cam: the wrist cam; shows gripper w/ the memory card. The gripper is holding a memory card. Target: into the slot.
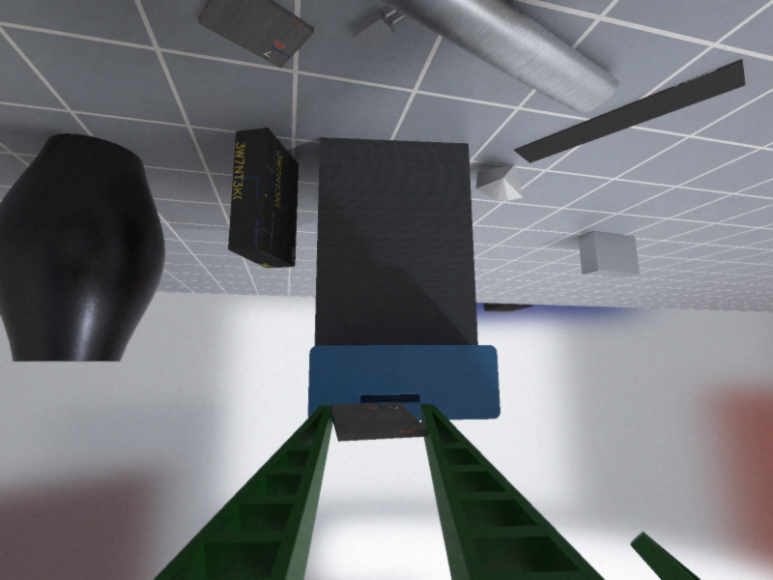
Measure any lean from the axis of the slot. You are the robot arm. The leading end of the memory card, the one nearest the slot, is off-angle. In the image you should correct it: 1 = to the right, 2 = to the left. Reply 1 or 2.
1
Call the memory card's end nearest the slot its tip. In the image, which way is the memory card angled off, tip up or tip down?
Tip up
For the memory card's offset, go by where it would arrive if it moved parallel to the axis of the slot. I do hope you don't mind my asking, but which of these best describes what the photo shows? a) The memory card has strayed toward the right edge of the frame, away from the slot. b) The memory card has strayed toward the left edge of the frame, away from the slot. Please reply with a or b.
b
